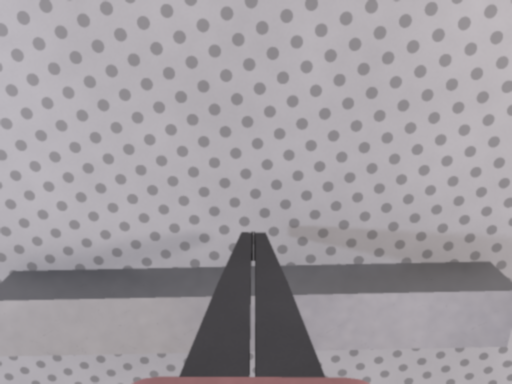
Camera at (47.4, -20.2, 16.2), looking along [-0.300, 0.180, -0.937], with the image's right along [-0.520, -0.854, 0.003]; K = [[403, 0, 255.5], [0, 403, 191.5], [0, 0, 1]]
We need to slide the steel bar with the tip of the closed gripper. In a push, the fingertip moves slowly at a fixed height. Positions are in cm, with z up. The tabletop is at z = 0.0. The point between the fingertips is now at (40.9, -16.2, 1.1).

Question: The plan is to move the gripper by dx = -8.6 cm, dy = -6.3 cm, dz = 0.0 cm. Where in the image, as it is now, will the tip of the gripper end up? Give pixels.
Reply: (470, 318)

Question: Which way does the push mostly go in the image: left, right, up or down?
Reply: right

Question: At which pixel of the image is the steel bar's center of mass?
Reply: (251, 307)

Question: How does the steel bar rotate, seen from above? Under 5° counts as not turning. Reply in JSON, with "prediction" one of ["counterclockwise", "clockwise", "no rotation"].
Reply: {"prediction": "clockwise"}

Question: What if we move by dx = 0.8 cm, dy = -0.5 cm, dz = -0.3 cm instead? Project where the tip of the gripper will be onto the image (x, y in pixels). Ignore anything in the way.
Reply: (254, 212)
